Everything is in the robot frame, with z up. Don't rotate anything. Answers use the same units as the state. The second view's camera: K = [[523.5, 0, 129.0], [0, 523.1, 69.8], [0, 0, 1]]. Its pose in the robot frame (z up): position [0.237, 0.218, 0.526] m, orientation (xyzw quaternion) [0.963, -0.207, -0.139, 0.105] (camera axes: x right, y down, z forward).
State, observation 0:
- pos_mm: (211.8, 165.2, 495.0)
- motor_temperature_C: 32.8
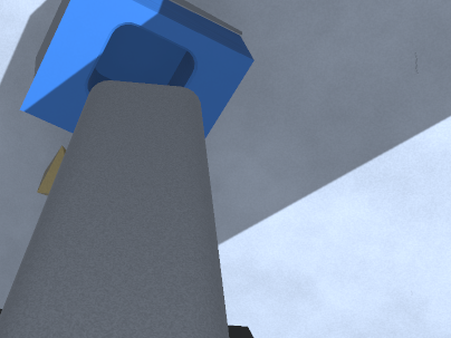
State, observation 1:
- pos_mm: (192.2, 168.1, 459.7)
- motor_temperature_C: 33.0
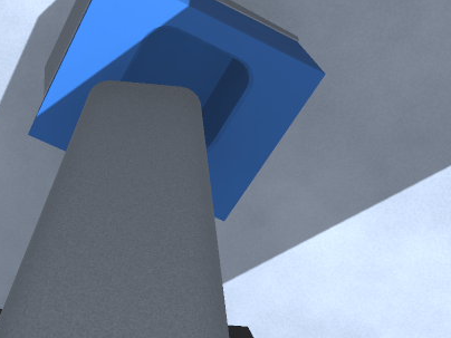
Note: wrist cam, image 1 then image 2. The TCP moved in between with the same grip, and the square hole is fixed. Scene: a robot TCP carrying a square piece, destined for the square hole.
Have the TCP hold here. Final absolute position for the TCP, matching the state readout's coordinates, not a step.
(192.2, 168.1, 459.7)
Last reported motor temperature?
33.0 C
